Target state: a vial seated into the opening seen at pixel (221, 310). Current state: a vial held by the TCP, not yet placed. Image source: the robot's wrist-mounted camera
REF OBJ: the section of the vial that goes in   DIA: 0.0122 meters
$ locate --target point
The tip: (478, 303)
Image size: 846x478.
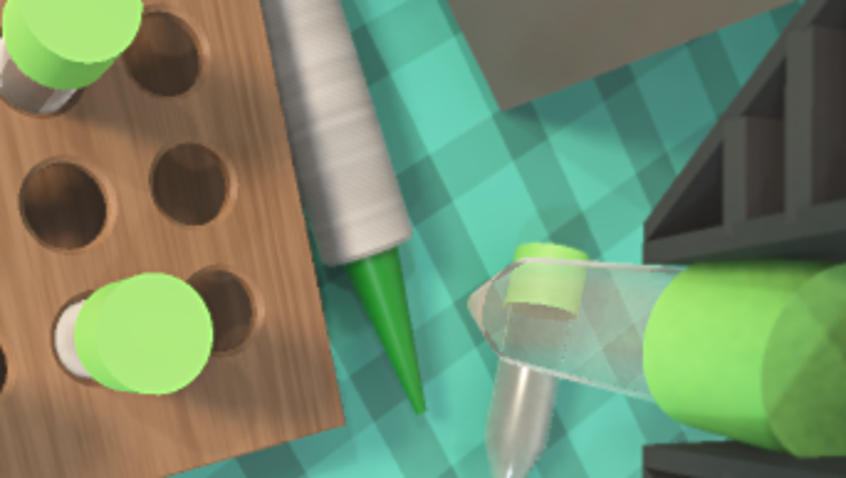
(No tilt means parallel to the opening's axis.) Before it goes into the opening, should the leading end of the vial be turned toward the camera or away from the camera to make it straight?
toward

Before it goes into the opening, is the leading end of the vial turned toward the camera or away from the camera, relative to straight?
away

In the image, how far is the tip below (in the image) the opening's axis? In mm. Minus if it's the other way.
2.8

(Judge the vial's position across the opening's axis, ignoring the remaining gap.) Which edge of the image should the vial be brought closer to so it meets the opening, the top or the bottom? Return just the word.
top

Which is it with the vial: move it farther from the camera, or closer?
Move it closer to the camera, 17.2 mm.

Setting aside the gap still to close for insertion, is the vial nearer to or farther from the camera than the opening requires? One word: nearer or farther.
farther

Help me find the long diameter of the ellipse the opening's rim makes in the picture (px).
82

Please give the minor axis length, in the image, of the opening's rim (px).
76

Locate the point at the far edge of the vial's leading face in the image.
(489, 302)

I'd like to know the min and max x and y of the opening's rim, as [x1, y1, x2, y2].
[183, 269, 258, 351]

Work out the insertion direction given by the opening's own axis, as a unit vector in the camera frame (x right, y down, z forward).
[-0.38, -0.02, 0.93]

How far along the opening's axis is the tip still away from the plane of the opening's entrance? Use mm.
41.7 mm

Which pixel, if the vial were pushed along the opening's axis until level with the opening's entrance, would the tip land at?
(321, 317)

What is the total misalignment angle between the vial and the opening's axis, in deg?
10
